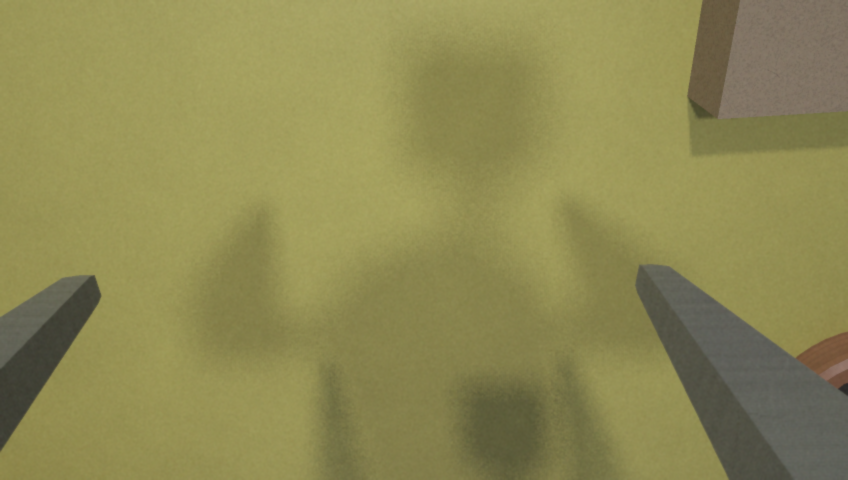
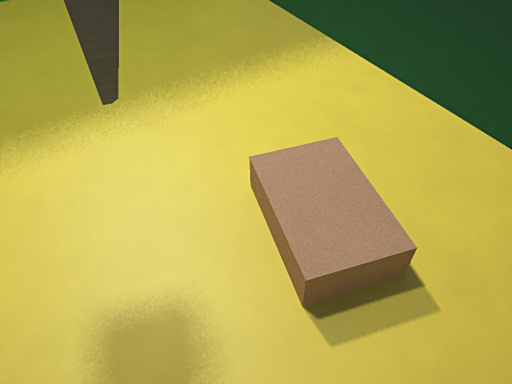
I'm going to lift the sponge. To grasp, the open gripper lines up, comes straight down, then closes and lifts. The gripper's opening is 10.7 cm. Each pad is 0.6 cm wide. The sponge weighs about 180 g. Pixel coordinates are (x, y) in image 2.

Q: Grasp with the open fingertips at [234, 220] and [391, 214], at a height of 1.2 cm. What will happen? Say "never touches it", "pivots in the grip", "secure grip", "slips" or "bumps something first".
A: secure grip
